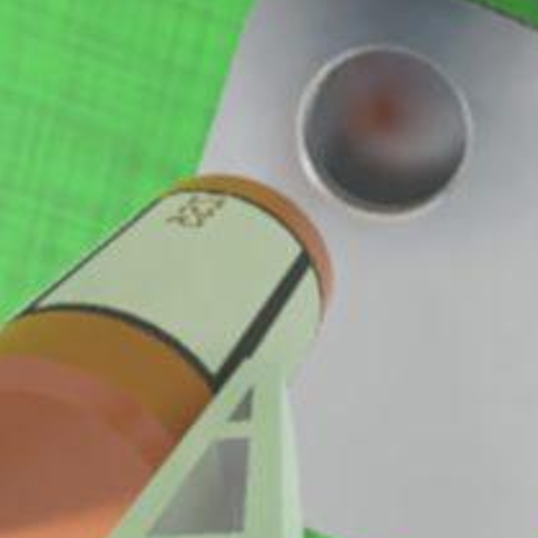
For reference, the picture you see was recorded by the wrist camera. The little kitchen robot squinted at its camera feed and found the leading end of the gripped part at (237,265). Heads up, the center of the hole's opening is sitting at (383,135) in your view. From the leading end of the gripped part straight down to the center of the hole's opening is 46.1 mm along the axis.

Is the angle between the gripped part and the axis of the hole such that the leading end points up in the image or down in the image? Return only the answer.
Up
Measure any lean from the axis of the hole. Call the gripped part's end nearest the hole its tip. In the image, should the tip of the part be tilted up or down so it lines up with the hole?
down
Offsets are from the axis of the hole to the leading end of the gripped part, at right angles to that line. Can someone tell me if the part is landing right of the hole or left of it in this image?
It's landing left of it.
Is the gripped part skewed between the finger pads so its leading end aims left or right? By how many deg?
Right, 4°
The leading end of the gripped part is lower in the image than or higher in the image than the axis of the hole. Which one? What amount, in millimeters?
Lower, 10.4 mm
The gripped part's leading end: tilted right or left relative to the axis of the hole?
Right
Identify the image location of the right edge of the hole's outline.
(467,136)
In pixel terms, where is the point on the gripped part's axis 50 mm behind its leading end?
(54,489)
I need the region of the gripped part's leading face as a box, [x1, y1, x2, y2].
[154, 183, 322, 342]
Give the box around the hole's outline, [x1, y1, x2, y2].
[301, 50, 467, 216]
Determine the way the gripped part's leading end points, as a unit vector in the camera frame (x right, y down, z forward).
[0.12, -0.40, 0.91]
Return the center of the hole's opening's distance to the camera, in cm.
17.4 cm
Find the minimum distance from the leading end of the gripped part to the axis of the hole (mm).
17.6 mm
